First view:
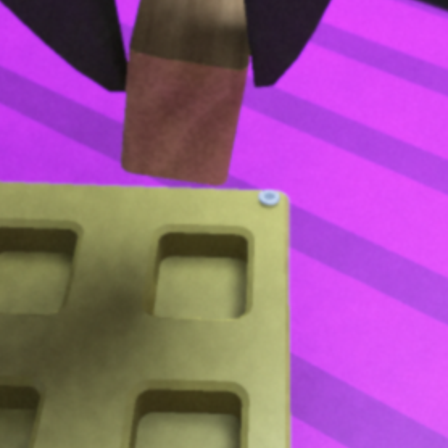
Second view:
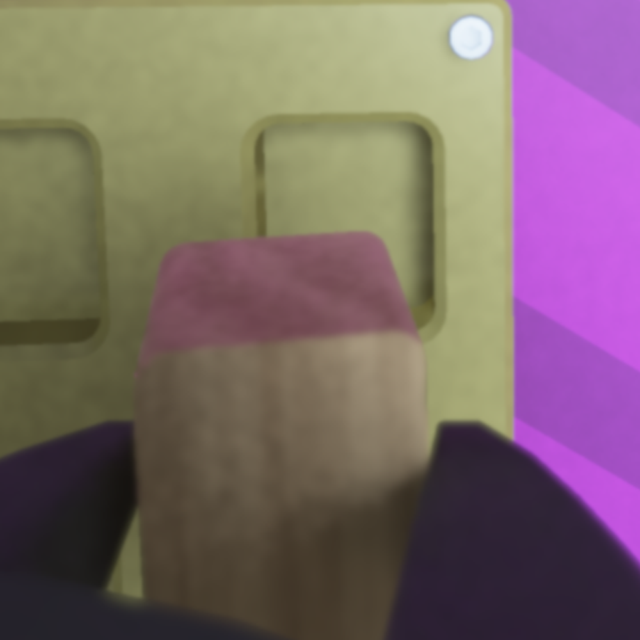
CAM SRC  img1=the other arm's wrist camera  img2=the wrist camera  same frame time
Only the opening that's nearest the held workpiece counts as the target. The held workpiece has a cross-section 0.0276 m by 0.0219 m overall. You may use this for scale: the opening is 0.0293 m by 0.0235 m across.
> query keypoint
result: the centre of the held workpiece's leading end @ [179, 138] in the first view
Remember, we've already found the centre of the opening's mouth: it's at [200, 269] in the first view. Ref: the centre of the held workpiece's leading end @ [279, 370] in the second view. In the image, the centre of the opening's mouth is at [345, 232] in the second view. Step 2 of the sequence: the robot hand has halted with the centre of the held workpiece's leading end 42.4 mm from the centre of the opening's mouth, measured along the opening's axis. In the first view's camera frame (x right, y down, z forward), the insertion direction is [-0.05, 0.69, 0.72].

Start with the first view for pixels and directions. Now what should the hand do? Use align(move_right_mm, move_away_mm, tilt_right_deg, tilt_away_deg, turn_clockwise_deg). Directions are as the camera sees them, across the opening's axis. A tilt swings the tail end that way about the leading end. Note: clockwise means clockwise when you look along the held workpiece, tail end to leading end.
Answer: align(3.5, 1.0, -8, 1, 0)
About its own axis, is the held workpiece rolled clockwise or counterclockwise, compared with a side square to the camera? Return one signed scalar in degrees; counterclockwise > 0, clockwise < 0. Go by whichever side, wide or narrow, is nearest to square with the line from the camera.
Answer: 0
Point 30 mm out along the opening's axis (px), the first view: [197, 178]
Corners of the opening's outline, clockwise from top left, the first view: [159, 227], [249, 230], [245, 315], [146, 312]
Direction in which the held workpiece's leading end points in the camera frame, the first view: [-0.19, 0.68, 0.71]
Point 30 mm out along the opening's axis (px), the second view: [324, 312]
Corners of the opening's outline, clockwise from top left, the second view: [251, 126], [432, 123], [435, 335], [258, 341]
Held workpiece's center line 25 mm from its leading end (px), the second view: [286, 492]
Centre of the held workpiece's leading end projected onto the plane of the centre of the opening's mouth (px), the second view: [319, 243]
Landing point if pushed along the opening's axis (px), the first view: [186, 272]
